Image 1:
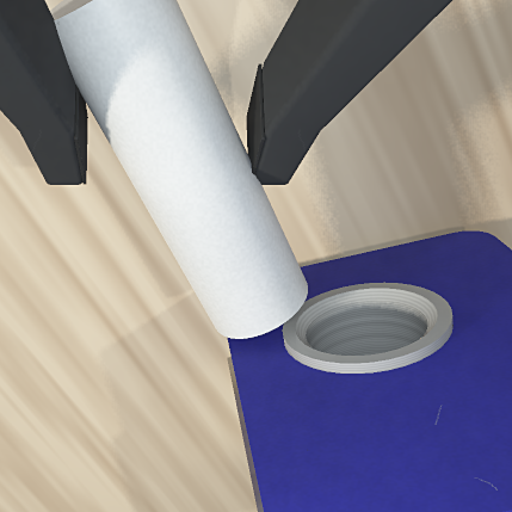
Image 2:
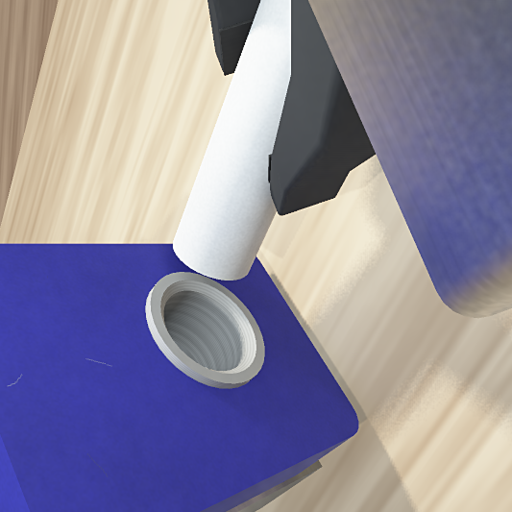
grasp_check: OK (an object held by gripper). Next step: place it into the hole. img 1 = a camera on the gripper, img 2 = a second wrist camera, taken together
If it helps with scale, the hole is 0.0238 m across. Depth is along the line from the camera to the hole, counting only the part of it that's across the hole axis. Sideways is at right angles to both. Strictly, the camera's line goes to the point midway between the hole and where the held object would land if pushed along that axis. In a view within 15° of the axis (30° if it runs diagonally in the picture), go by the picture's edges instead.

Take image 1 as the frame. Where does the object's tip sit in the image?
(259, 304)
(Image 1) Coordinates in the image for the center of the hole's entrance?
(364, 319)
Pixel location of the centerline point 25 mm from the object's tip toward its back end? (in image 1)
(210, 209)
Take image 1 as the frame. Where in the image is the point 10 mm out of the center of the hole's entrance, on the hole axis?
(359, 274)
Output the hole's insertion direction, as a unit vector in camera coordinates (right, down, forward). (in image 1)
[0.24, 0.85, 0.48]
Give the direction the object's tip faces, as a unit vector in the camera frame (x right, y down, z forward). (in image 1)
[0.47, 0.71, 0.53]
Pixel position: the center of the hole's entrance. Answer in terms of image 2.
(210, 324)
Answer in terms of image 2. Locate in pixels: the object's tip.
(211, 254)
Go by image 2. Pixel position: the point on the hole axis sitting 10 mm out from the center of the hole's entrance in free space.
(233, 300)
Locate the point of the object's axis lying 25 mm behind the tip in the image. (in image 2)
(245, 172)
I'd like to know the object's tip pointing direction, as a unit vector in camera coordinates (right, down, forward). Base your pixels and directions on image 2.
[-0.37, 0.77, 0.52]
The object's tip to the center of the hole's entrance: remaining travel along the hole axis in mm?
3.1 mm
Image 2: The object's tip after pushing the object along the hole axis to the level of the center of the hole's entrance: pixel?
(205, 262)
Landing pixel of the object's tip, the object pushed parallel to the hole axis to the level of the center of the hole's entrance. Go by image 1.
(262, 316)
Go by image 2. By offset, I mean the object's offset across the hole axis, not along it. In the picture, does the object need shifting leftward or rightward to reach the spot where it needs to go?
It needs shifting rightward.
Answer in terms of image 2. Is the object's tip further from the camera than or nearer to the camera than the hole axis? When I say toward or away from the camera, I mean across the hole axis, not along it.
further
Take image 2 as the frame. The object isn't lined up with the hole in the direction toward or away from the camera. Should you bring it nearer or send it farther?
Nearer
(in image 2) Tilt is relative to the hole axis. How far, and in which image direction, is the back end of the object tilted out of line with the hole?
16° to the left
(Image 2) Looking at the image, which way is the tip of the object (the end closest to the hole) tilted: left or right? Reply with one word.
right
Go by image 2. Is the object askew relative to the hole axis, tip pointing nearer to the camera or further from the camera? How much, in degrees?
nearer, 1°
